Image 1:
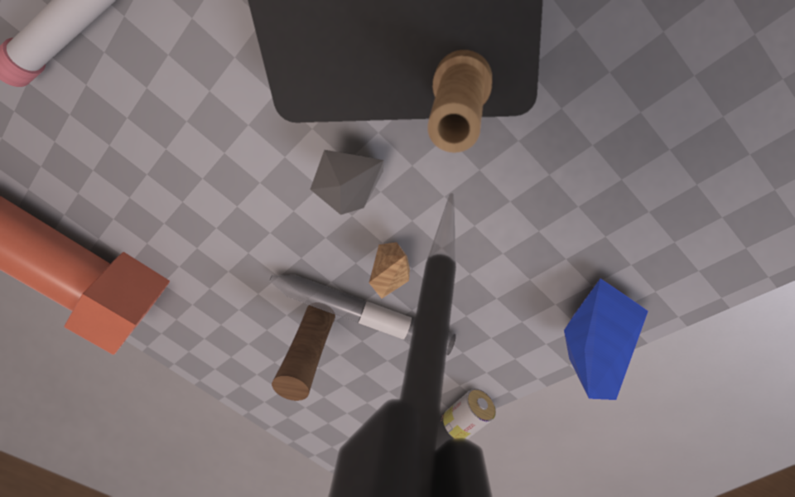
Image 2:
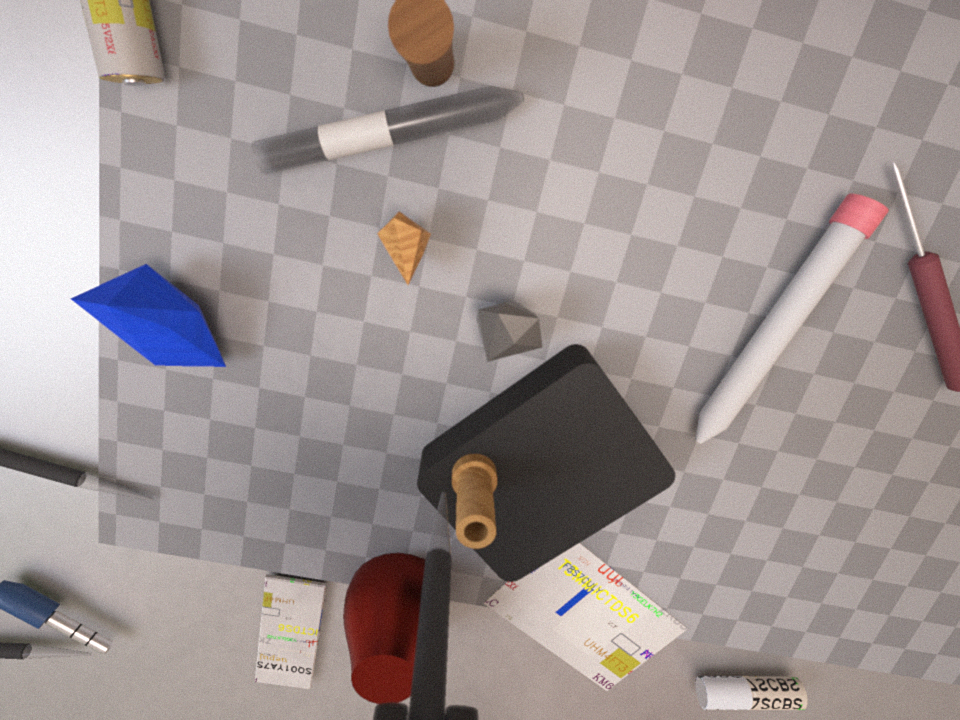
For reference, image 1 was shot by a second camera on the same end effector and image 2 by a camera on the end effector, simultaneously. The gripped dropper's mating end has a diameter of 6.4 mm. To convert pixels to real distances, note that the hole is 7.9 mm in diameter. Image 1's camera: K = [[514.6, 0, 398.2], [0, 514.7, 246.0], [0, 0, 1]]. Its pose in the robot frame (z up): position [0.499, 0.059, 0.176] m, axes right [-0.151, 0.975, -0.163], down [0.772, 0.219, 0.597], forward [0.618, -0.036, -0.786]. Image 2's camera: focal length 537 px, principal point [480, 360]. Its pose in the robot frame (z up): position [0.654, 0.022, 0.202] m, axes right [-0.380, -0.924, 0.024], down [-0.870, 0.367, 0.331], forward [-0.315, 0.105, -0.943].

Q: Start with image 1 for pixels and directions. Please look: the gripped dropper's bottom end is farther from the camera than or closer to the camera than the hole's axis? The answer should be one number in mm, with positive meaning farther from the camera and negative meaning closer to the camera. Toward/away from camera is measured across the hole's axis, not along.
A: 17.9

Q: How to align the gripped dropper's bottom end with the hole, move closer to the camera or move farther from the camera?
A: Closer

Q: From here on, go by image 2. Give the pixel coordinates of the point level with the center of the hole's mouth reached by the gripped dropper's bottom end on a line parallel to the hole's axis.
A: [443, 491]

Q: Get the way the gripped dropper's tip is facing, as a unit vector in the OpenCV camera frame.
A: [-0.02, -0.33, 0.94]

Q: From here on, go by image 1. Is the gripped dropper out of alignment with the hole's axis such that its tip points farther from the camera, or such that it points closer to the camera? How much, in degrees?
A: 0°

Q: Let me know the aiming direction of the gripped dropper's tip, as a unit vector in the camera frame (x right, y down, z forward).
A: [0.16, -0.60, 0.78]

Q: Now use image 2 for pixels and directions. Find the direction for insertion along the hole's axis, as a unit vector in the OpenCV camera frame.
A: [-0.02, -0.33, 0.94]

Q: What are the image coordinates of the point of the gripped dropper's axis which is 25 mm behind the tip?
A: [439, 547]

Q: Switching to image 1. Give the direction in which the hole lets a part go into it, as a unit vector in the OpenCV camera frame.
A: [0.16, -0.60, 0.79]

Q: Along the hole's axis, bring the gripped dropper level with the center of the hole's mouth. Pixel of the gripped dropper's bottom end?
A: [451, 192]

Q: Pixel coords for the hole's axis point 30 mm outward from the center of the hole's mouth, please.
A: [441, 192]

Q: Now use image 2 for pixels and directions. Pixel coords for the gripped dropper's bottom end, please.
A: [443, 493]

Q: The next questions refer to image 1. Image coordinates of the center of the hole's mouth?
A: [453, 128]

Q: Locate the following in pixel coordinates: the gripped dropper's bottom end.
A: [451, 195]

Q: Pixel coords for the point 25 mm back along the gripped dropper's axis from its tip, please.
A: [442, 253]

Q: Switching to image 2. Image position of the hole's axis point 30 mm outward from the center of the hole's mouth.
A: [478, 602]

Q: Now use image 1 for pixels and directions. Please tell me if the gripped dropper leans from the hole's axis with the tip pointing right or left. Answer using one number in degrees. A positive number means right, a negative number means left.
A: 0

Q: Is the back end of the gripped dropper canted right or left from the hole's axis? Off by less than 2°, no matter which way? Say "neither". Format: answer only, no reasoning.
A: neither

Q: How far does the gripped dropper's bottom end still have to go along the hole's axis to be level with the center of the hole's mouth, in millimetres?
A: 1.3 mm

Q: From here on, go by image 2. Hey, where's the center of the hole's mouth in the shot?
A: [476, 531]

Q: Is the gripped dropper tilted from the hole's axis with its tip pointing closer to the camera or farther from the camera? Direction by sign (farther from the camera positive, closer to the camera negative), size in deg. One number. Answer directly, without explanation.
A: 0

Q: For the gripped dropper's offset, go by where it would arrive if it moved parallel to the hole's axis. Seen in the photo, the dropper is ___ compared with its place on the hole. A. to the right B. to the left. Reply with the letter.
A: B

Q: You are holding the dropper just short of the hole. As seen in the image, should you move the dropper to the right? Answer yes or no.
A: Yes
